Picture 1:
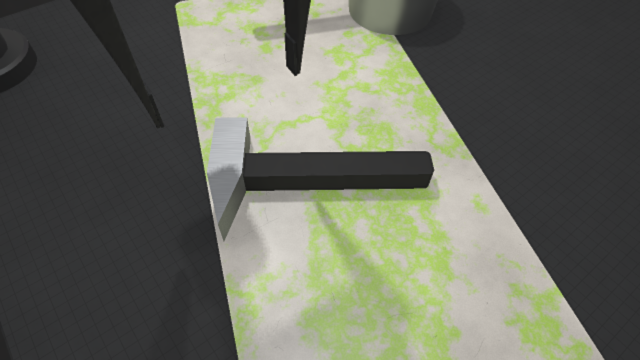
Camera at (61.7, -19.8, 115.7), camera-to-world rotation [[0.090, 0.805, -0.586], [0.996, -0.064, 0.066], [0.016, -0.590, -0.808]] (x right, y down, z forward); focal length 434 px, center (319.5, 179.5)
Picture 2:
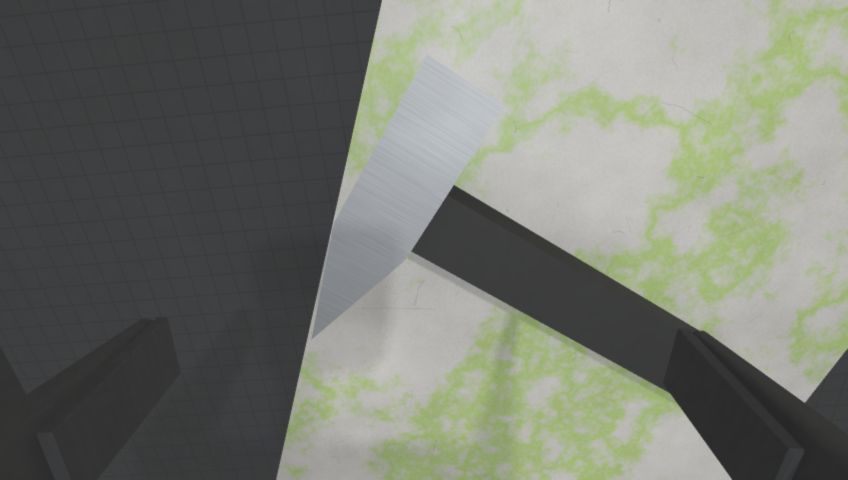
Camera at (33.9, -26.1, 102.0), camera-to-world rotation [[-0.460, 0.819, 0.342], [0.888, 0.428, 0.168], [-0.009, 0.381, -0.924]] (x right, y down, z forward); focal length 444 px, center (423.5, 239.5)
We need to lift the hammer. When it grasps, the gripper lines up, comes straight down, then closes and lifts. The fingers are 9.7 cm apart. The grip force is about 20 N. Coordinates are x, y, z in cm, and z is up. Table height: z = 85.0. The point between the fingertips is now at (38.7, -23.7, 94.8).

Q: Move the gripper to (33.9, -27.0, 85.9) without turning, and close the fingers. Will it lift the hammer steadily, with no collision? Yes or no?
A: No
